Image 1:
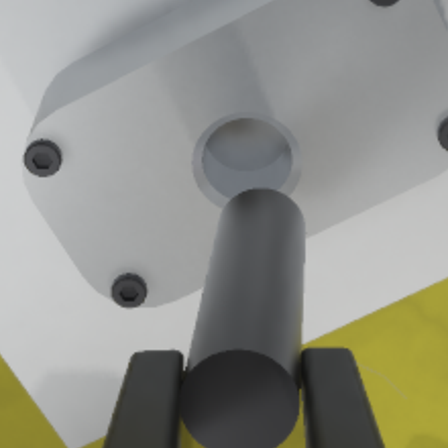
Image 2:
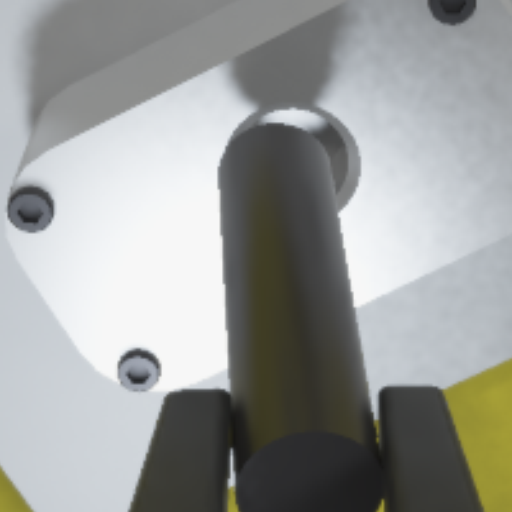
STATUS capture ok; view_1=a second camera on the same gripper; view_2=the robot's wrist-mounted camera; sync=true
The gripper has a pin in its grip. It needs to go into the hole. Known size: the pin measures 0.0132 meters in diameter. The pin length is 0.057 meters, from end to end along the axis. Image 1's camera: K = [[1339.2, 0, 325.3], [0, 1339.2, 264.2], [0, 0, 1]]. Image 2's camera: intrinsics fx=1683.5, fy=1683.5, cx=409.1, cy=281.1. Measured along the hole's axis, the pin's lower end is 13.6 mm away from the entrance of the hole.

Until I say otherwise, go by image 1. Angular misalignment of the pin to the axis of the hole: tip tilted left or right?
Right

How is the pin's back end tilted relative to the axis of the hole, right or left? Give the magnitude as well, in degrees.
3 degrees left

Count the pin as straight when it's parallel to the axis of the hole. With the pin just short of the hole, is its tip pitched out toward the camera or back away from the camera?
Back away from the camera

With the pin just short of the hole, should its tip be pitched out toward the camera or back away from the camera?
Out toward the camera

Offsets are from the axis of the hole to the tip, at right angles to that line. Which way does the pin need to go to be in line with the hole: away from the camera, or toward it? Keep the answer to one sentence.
It needs to go toward the camera.

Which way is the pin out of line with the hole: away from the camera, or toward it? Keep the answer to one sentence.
It is out of line away from the camera.
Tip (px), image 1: [261, 230]
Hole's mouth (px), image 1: [247, 164]
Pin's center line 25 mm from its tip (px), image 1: [253, 293]
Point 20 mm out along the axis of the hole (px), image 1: [248, 217]
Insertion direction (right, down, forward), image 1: [-0.06, -0.45, 0.89]
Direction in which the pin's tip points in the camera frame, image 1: [0.00, -0.35, 0.93]
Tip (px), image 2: [274, 173]
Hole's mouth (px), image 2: [292, 167]
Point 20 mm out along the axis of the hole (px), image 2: [292, 235]
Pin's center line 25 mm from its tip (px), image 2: [287, 290]
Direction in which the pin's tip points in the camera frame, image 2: [-0.12, -0.54, 0.83]
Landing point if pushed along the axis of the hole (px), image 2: [275, 130]
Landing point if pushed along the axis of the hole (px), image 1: [260, 193]
